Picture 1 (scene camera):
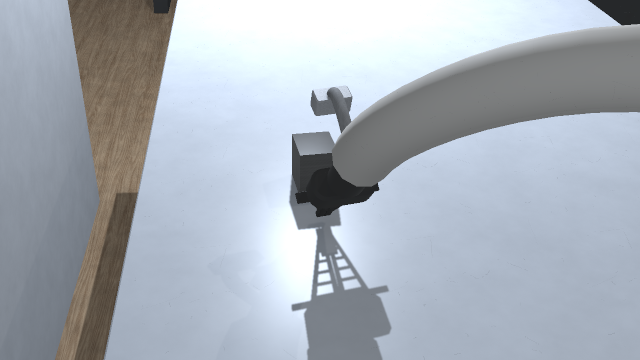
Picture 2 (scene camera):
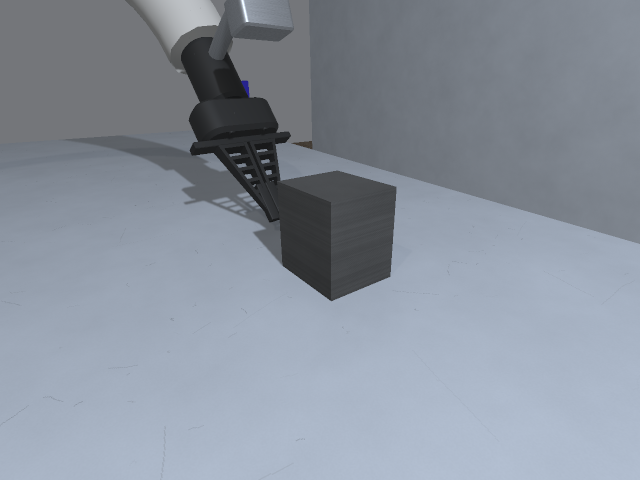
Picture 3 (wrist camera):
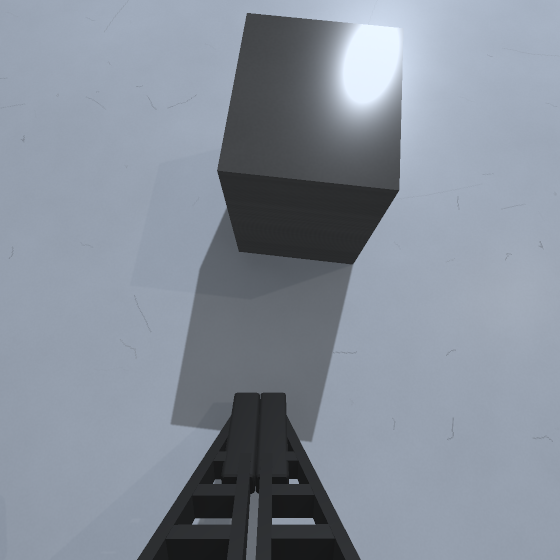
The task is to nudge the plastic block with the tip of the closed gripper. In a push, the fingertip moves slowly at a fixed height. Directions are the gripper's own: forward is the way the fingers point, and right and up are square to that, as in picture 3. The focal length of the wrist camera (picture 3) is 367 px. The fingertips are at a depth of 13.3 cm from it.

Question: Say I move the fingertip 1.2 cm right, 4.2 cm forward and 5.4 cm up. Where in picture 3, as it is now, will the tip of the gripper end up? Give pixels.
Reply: (292, 227)

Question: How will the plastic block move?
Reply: It slides along with almost no turn.

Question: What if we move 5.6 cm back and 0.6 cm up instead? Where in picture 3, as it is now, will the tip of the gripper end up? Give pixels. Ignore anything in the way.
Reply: (249, 554)
